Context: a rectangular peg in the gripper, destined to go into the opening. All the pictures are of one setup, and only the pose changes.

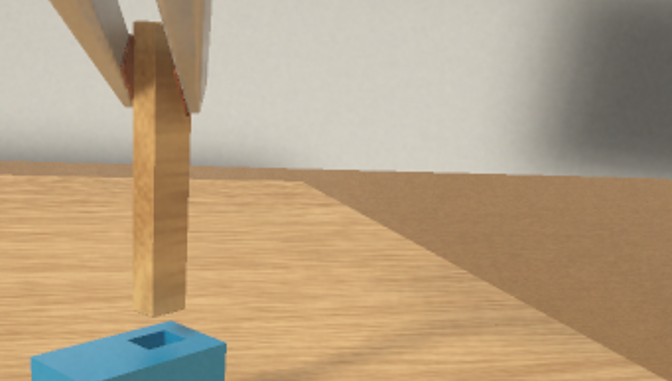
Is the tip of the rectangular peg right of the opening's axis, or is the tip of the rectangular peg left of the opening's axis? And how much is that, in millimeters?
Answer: Right, 0.5 mm

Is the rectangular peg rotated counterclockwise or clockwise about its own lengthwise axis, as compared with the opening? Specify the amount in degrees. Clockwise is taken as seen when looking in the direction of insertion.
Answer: Counterclockwise, 2°

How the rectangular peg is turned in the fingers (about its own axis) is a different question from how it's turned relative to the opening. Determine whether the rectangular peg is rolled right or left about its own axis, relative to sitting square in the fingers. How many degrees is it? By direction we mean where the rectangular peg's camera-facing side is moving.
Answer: Left, 30°

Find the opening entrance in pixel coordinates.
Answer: (157, 339)

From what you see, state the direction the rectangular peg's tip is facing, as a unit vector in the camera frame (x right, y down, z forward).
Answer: [-0.07, 0.91, 0.41]

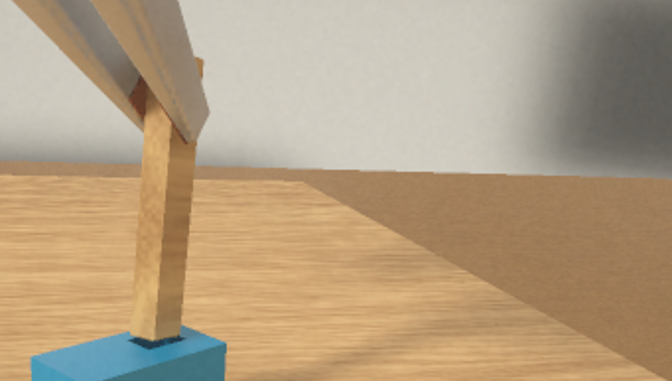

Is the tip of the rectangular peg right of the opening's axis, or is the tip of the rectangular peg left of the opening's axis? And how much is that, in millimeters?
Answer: Left, 0.6 mm

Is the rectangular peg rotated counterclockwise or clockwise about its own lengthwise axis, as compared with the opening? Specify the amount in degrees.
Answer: Counterclockwise, 13°

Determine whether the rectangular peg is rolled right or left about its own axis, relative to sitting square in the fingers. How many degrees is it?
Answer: 0°

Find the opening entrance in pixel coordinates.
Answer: (157, 339)

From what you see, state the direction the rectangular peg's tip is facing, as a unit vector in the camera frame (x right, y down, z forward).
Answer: [-0.12, 0.96, 0.27]

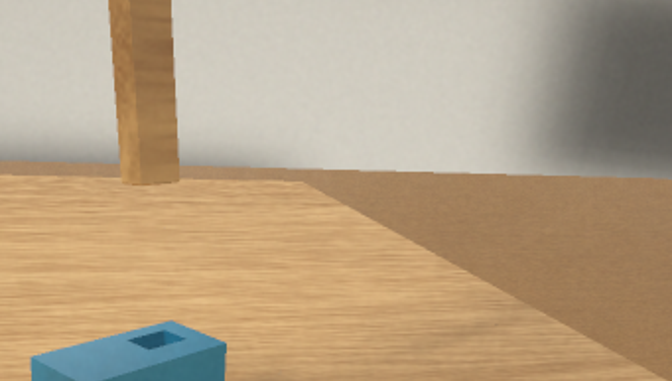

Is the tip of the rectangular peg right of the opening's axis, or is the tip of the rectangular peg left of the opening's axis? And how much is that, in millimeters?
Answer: Left, 2.5 mm

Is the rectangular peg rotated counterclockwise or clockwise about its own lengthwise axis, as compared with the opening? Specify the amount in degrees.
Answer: Clockwise, 1°

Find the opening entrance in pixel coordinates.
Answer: (157, 339)

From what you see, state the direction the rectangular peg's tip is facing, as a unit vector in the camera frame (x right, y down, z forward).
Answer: [0.01, 0.94, 0.34]

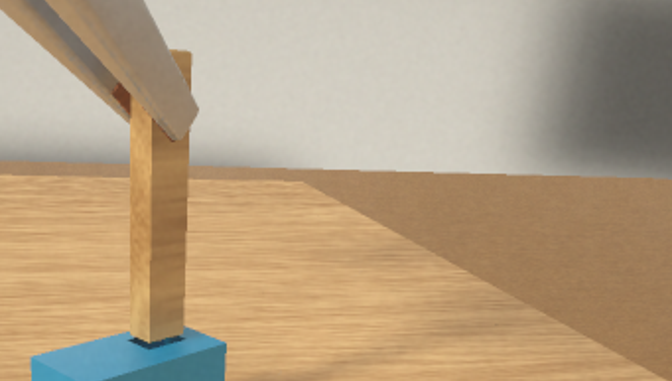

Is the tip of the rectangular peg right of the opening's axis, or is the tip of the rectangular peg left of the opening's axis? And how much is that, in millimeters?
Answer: 0.0 mm

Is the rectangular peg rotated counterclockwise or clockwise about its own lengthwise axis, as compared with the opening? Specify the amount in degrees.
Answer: 0°

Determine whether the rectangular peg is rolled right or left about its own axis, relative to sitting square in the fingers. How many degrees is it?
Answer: 0°

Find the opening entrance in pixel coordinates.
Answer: (157, 339)

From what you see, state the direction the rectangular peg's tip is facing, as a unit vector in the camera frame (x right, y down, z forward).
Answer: [-0.07, 0.91, 0.41]

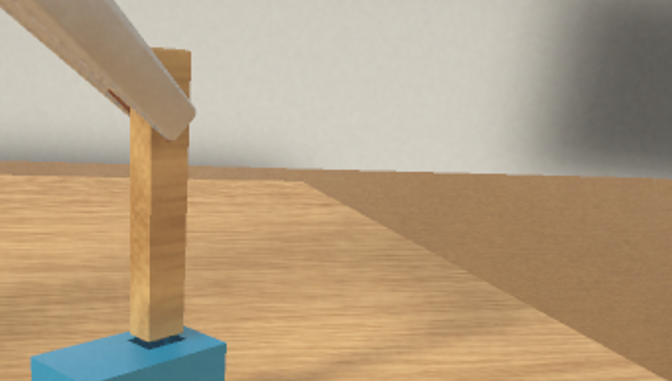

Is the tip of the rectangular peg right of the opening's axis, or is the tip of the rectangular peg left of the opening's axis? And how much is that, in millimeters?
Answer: Left, 0.2 mm

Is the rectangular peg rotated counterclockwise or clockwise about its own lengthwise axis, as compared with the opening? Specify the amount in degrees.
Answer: 0°

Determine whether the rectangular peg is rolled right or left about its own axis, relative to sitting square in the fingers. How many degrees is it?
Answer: Right, 22°

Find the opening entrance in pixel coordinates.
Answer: (157, 339)

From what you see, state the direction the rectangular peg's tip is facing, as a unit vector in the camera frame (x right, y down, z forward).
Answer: [-0.07, 0.91, 0.41]

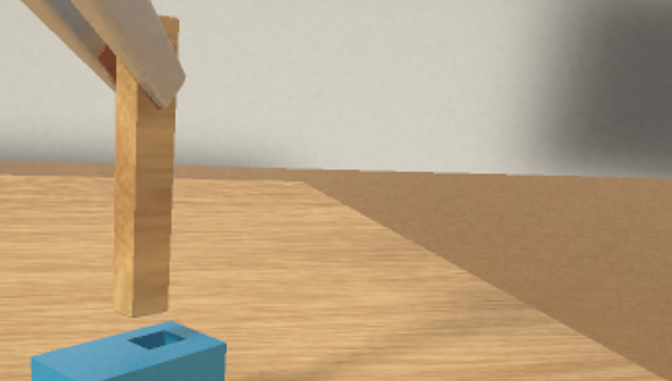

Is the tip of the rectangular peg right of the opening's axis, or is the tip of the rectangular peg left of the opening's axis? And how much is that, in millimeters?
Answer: Left, 5.2 mm

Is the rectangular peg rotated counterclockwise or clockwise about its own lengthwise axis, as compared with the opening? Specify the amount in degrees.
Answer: 0°

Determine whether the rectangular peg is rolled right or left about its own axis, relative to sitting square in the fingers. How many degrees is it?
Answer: 0°

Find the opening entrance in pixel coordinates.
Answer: (157, 339)

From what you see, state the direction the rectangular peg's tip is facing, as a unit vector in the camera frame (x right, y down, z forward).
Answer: [-0.09, 0.92, 0.37]

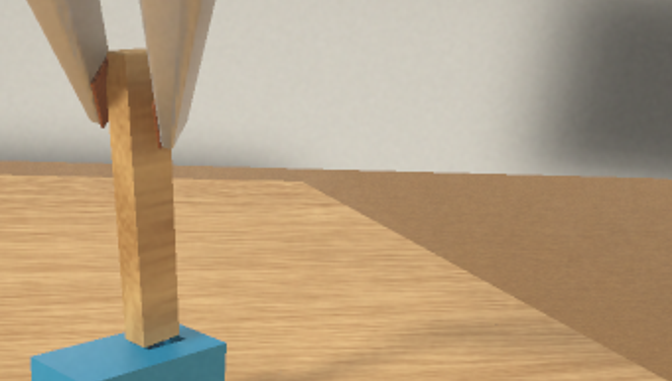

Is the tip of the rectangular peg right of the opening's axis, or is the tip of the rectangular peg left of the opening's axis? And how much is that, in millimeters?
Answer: Left, 1.4 mm

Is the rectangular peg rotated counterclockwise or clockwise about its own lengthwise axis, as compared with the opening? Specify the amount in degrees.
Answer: Clockwise, 1°

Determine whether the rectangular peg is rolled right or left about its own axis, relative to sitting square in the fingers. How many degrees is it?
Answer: Left, 29°

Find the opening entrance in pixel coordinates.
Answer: (157, 339)

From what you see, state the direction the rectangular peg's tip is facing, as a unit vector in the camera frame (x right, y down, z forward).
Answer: [-0.01, 0.88, 0.47]

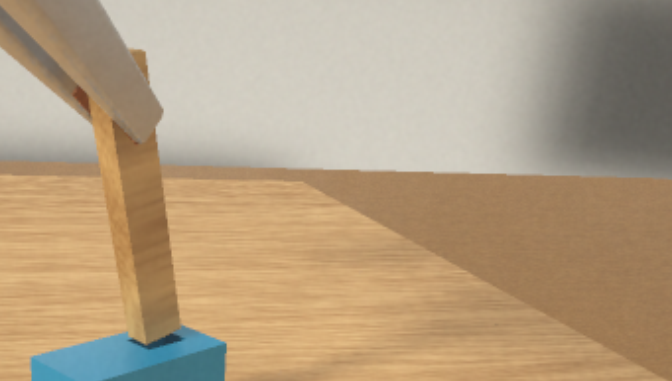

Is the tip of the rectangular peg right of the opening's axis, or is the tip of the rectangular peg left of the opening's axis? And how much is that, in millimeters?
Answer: Left, 0.7 mm

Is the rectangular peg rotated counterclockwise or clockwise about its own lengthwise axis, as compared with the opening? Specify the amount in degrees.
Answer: Clockwise, 2°

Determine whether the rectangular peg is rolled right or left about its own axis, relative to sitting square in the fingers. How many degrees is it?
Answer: 0°

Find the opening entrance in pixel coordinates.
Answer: (157, 339)

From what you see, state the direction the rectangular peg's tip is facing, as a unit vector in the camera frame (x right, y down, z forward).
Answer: [0.05, 0.85, 0.53]
